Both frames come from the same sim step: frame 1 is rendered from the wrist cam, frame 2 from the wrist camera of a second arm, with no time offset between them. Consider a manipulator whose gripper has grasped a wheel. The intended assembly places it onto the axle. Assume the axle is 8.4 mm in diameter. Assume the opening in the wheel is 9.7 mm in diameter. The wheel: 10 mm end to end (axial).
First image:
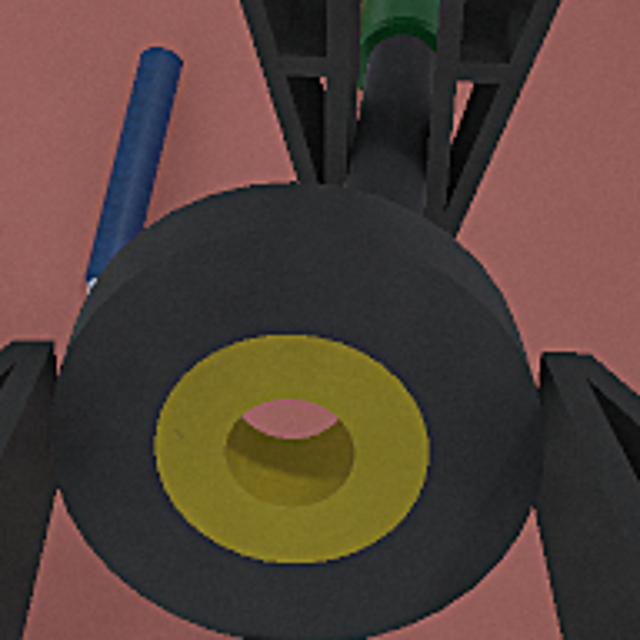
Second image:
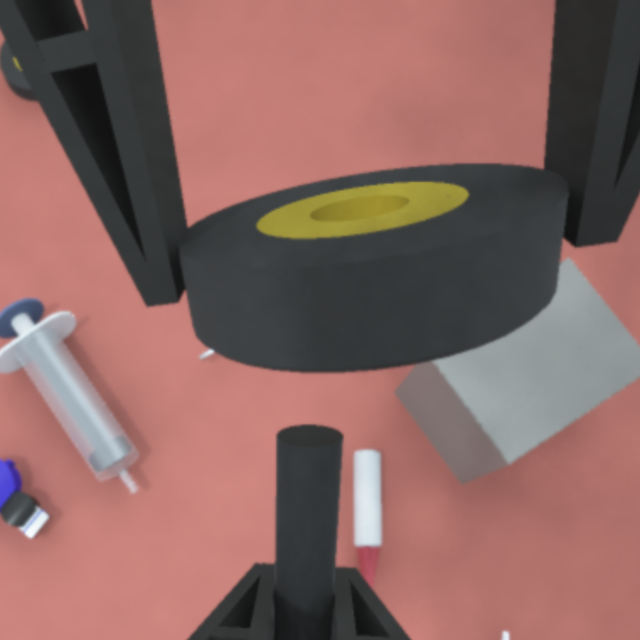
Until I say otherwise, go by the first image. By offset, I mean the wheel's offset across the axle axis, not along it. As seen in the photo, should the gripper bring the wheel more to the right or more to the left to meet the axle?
It should bring it more to the right.

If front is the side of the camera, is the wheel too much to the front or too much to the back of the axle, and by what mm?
Too much to the front, 3.9 mm.

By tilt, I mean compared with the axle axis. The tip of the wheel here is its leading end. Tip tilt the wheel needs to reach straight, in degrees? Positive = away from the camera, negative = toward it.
-10°

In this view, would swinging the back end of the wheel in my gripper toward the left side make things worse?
No

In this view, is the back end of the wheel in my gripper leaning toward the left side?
No

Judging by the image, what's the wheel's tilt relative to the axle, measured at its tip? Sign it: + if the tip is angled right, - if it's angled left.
-6°
